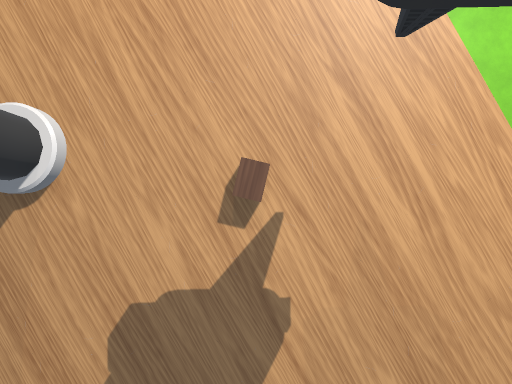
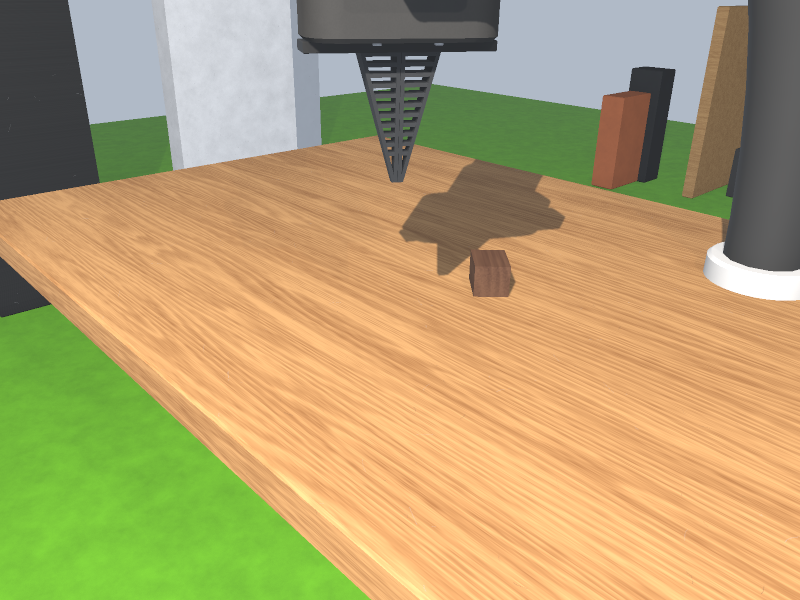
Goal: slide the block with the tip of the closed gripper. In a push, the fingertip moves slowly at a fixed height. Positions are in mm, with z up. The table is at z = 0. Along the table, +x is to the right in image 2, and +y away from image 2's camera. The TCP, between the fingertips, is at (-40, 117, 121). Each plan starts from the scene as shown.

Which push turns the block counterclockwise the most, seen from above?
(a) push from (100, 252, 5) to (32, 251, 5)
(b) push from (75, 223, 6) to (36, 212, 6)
(a)
